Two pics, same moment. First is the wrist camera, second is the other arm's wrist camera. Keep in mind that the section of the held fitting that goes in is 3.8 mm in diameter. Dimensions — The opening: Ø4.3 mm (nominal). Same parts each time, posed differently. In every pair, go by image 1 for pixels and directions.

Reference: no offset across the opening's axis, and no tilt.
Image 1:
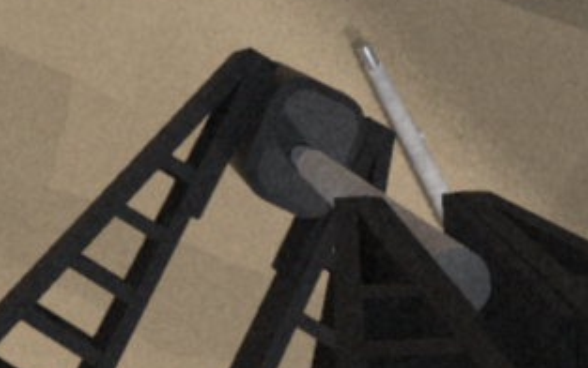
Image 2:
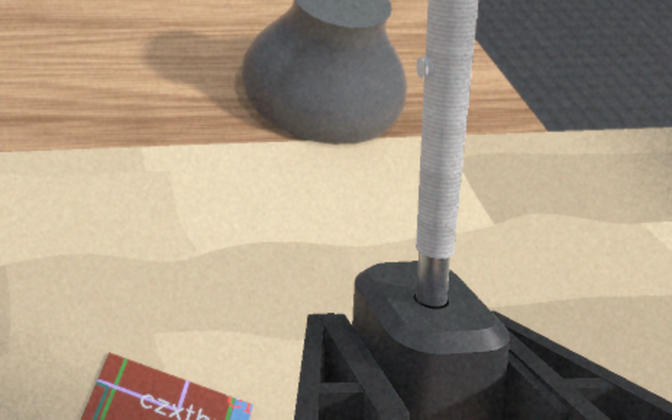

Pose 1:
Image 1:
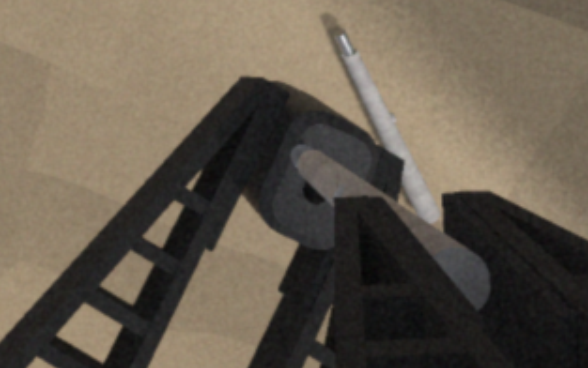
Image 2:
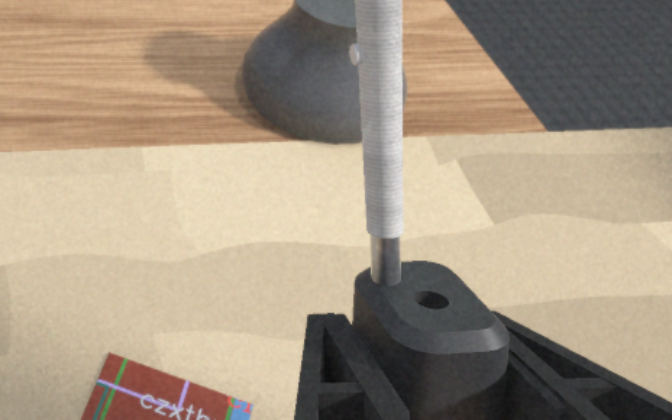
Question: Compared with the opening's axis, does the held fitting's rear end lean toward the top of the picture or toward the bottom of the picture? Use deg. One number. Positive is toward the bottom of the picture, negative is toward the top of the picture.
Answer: -3
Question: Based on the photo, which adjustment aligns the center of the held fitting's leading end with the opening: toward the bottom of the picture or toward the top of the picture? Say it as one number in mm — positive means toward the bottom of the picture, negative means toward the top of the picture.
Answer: 5.4

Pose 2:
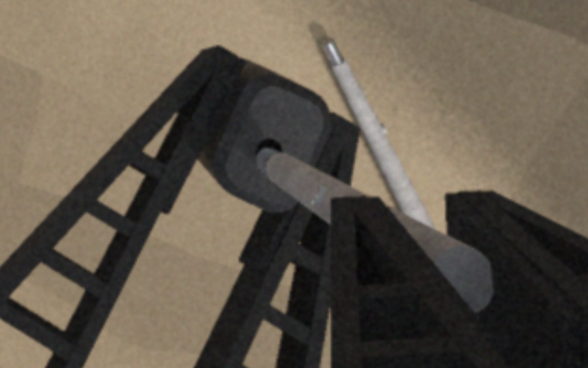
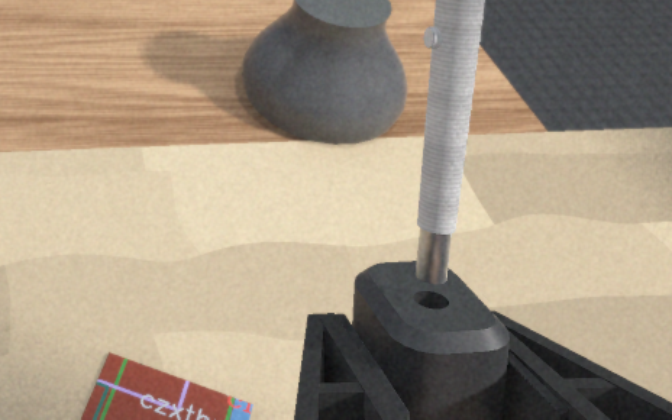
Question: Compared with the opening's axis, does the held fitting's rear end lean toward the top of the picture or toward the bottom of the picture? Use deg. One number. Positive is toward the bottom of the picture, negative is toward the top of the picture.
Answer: -1
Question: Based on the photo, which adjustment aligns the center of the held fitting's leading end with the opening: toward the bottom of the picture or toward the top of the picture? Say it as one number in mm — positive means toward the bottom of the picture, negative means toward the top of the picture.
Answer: -0.6
